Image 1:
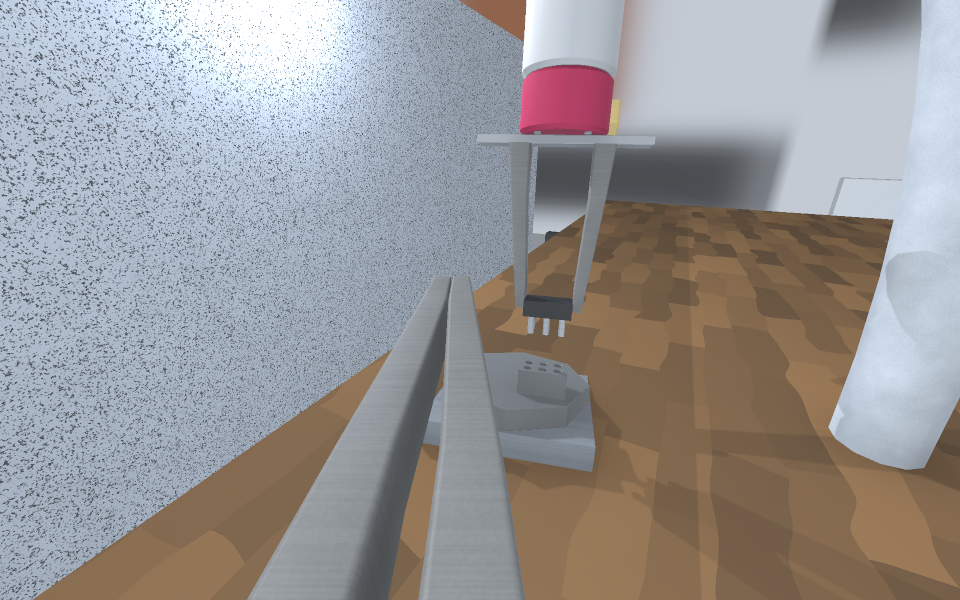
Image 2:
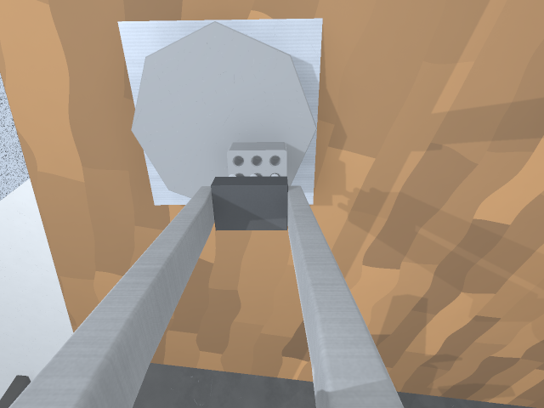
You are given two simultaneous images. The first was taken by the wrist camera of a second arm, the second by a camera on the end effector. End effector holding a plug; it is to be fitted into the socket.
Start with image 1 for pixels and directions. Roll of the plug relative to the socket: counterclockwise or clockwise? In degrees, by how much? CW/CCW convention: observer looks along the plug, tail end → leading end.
0°
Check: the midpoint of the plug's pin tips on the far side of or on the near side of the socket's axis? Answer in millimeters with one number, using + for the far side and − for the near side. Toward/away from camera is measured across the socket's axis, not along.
0
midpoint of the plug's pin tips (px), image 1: [545, 332]
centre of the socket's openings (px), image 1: [543, 366]
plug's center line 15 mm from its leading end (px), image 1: [547, 314]
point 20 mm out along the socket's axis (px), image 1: [545, 343]
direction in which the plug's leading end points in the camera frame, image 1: [-0.05, 0.98, 0.21]
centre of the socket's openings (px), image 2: [257, 170]
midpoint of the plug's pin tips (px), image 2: [253, 187]
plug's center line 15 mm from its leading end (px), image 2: [252, 198]
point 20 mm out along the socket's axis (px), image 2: [255, 181]
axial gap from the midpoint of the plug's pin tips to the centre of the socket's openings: 30 mm
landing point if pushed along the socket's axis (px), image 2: [256, 170]
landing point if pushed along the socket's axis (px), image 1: [542, 366]
